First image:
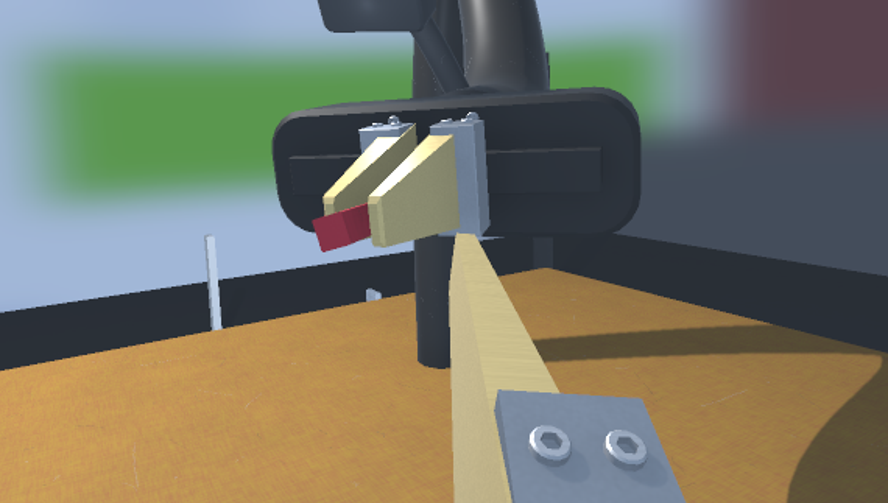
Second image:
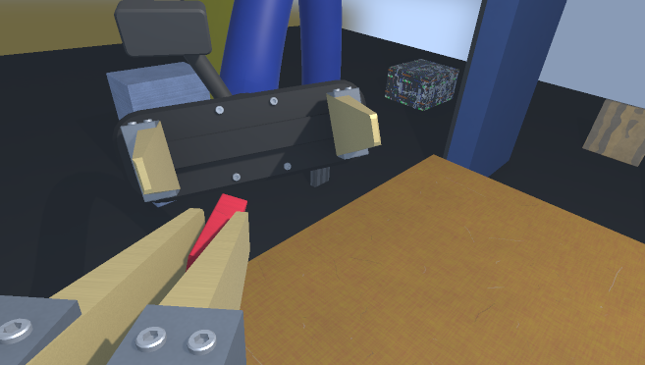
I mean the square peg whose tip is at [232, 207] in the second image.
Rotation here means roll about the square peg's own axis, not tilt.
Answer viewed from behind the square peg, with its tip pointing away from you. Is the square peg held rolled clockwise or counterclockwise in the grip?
Clockwise
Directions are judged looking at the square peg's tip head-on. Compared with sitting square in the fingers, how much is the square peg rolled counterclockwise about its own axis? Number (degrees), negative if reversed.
15
